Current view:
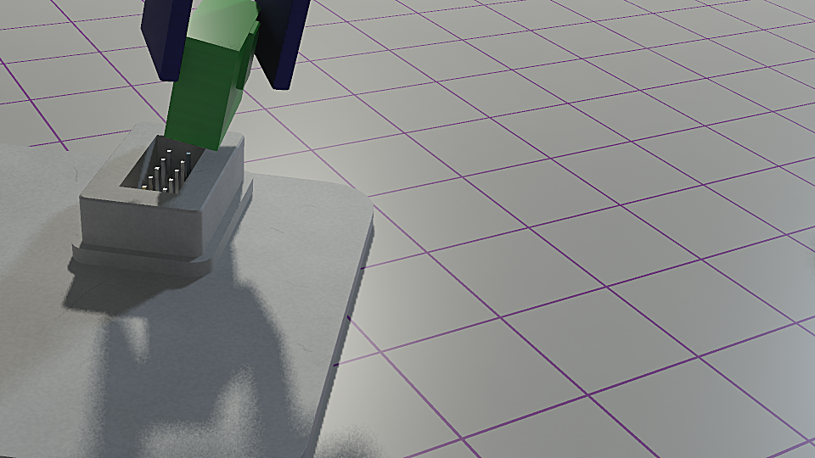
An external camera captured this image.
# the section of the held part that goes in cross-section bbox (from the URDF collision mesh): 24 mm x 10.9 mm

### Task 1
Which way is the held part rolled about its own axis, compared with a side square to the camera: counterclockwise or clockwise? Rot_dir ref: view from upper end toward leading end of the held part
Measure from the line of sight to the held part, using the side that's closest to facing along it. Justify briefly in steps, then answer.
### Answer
Across its leading end, its midline runs from [178, 111] to [229, 125]
Square to the camera, that would run from [177, 113] to [230, 124]
So it's rolled about 8° clockwise
=> clockwise
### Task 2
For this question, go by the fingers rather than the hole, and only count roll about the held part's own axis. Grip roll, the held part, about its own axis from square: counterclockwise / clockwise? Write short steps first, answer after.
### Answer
Across its leading end, its midline runs from [178, 111] to [229, 125]
Square in the fingers, that would run from [178, 117] to [229, 120]
So it's rolled about 25° clockwise
=> clockwise
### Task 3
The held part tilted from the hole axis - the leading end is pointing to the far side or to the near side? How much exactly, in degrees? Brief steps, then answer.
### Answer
If it were straight, the held part would be seen about 66° from end-on
It's seen about 62° from end-on
Its upper end leans 66 - 62 = 4° to the near side, so its leading end points to the far side
=> 4° to the far side
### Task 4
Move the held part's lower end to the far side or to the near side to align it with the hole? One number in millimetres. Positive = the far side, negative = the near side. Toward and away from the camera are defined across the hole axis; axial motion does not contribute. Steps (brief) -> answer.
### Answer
Leading end at [204, 118], hole at [166, 162]
Gap along the axis ≈ 7.1 mm
Pushed straight in, it lands at [204, 149]
Its miss has a component of 13.1 px to the far side
Scale that way ≈ 2.12 px/mm
Offset = 13.1 / 2.12 = 6.2 mm
=> -6.2
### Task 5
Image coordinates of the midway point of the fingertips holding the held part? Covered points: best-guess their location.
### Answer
[213, 59]
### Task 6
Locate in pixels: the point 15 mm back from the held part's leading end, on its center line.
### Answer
[216, 54]
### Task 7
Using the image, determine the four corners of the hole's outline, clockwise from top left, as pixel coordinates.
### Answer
[157, 134], [210, 141], [177, 193], [118, 186]
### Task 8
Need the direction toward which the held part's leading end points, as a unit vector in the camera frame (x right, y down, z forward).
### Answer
[-0.26, 0.81, 0.52]
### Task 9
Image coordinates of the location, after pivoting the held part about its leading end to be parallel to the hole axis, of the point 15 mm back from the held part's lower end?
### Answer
[203, 50]
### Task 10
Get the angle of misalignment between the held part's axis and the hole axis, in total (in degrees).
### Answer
11
